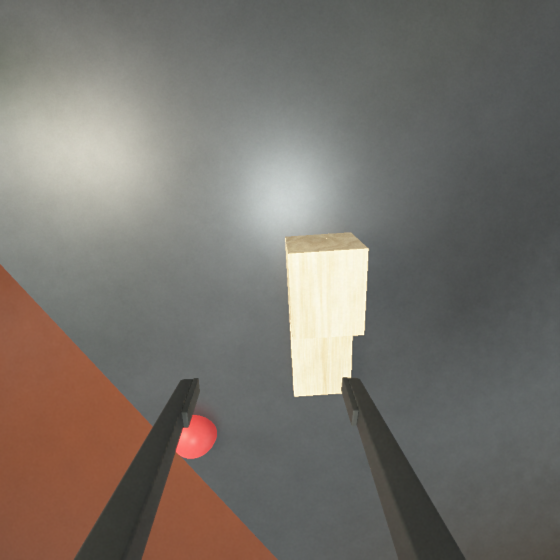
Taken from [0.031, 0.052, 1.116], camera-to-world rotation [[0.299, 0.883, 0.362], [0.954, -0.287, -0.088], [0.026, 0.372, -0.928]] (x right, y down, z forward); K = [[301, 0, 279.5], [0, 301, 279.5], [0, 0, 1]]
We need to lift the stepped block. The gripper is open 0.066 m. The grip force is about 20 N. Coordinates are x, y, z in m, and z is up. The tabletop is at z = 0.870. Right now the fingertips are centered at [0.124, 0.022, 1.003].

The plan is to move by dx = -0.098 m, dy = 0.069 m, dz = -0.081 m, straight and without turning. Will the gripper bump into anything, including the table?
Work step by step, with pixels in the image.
Path of the gripper's tip: [270, 383] to [331, 127]
Height above the table: 0.133 m to 0.053 m
Nothing is in the way.
Answer: No

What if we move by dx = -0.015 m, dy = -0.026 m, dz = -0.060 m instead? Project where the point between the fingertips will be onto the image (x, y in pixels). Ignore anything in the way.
[224, 311]

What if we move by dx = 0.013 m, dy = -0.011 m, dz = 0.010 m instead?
[256, 427]

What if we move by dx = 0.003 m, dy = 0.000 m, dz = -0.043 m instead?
[272, 338]
